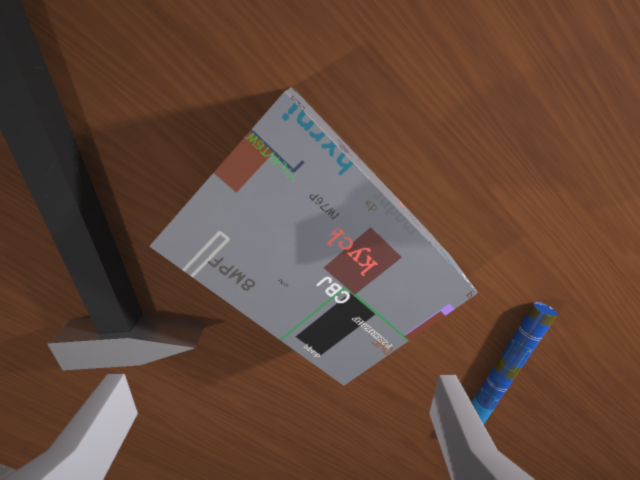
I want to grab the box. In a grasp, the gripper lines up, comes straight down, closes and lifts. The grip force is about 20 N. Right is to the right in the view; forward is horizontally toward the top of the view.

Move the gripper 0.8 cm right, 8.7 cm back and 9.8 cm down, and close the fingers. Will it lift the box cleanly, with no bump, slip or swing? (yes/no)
no

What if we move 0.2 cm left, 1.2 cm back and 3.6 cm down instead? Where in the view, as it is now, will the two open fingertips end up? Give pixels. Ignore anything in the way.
(172, 345) and (401, 346)

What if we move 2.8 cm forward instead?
(108, 331) and (447, 333)

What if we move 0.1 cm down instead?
(133, 391) and (432, 391)
